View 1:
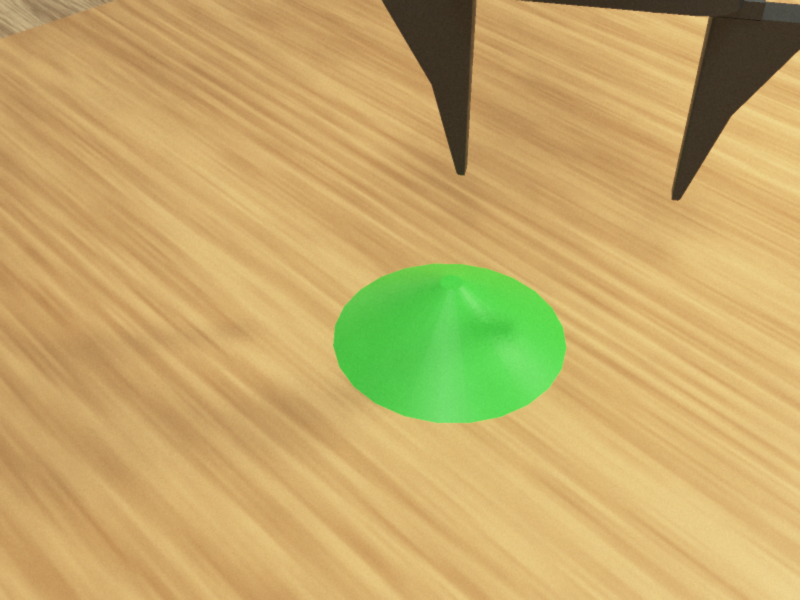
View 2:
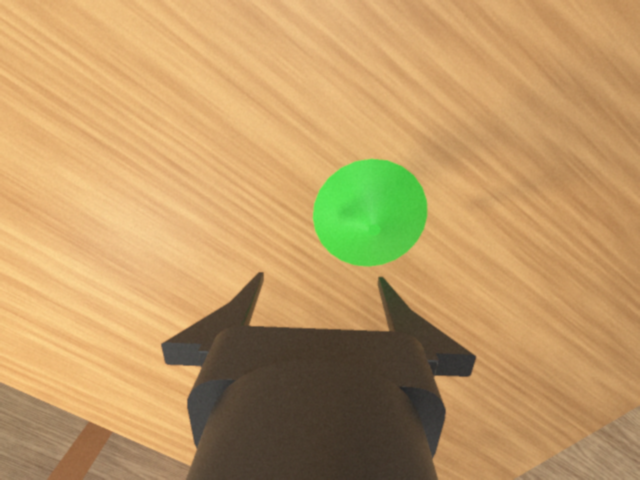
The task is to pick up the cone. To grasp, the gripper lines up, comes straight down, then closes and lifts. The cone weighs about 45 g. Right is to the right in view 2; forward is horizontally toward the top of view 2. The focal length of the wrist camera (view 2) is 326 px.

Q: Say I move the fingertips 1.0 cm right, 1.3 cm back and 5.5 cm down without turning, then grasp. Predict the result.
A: A finger hits the cone on the way in.

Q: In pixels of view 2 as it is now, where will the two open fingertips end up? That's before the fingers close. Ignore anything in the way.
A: [291, 254] and [379, 257]

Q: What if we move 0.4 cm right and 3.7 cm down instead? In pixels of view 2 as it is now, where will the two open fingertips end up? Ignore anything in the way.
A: [279, 248] and [376, 252]

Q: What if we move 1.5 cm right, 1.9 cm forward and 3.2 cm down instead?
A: [293, 225] and [396, 228]

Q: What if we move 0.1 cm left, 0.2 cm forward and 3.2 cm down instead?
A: [270, 248] and [369, 252]

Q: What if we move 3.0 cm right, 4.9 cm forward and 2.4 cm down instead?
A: [316, 184] and [429, 188]

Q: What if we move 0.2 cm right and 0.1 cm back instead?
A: [268, 277] and [381, 281]

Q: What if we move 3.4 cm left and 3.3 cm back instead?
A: [213, 319] and [319, 324]
